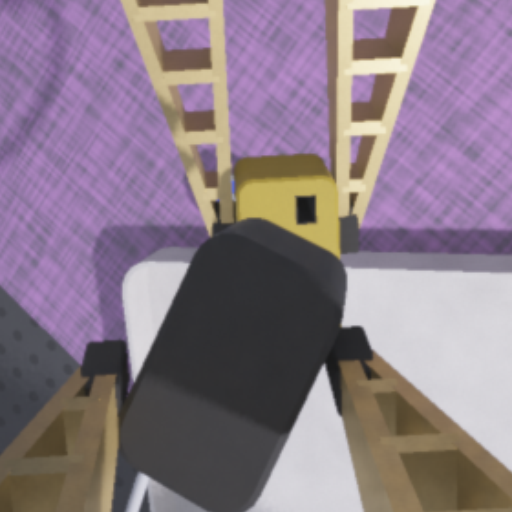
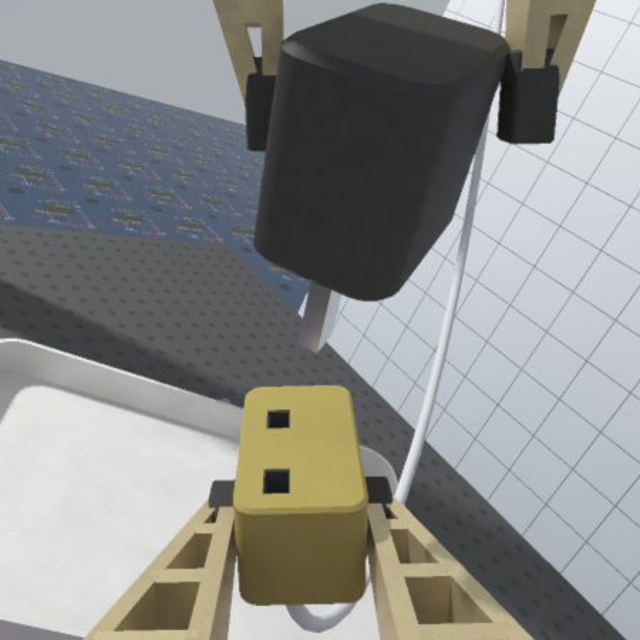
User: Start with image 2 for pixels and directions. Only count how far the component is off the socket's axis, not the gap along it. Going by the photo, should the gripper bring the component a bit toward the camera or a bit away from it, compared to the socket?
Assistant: A bit toward the camera, 1.7 mm.
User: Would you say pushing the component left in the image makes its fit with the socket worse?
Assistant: No
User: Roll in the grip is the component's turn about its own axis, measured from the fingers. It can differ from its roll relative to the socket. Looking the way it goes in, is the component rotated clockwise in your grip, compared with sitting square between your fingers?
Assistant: Yes
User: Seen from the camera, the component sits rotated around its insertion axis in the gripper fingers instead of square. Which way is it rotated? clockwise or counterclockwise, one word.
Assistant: clockwise
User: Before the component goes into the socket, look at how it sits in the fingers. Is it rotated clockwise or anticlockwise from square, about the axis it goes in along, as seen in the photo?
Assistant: It's rotated clockwise from square.
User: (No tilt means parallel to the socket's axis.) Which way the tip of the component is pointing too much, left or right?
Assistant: It points too much to the left.
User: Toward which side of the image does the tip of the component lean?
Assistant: Left
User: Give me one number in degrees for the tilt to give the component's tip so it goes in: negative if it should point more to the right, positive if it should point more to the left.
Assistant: -10°
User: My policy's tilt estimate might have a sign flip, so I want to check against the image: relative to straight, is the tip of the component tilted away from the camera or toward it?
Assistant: The tip is tilted away from the camera.
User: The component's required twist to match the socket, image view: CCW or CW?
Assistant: CCW
